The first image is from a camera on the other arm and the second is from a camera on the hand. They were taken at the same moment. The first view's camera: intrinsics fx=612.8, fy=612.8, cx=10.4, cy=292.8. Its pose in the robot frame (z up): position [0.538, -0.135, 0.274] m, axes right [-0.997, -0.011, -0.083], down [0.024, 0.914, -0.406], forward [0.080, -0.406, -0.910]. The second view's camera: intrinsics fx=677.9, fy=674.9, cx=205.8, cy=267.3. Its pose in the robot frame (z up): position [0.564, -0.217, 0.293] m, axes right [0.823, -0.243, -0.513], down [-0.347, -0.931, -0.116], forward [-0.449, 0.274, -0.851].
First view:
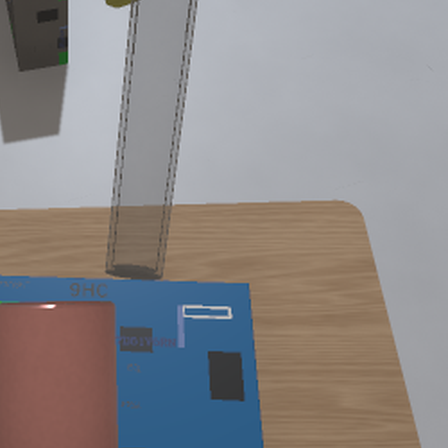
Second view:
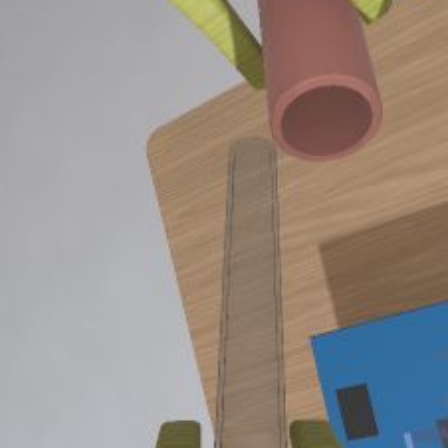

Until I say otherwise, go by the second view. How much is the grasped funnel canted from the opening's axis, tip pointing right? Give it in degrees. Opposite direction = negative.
+4
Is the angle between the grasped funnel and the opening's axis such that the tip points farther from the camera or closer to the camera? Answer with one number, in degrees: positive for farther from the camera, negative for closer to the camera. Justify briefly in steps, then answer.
If it were straight, the grasped funnel would be seen about 43° from end-on
It's seen about 54° from end-on
Its back end leans 54 - 43 = 11° farther from the camera, so its tip points closer to the camera
Final answer: -11
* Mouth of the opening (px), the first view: (51, 302)
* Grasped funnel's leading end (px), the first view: (133, 274)
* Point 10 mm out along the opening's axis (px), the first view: (49, 233)
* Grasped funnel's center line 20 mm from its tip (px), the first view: (149, 133)
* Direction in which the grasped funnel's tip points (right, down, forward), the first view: [-0.13, 0.98, -0.12]
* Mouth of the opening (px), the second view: (326, 122)
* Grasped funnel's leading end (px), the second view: (252, 150)
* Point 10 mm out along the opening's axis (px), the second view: (333, 166)
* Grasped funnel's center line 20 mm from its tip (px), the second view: (251, 261)
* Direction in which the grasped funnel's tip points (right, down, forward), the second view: [0.04, -0.90, 0.44]
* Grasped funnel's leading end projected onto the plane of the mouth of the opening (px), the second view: (251, 135)
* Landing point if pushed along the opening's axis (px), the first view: (134, 302)
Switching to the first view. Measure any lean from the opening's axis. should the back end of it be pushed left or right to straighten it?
left
